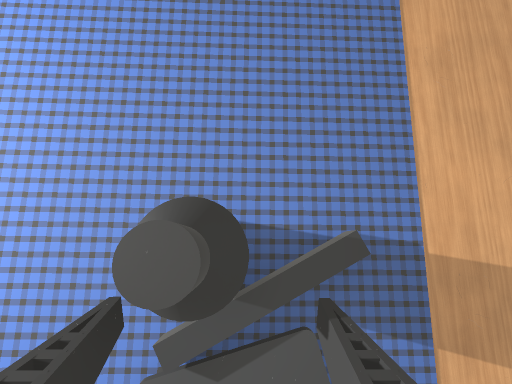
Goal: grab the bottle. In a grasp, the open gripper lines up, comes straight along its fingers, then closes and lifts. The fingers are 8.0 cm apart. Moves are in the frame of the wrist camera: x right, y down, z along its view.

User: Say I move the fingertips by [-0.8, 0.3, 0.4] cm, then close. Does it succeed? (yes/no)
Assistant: no

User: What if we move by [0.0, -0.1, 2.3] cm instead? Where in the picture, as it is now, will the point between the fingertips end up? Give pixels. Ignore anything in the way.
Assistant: [226, 291]
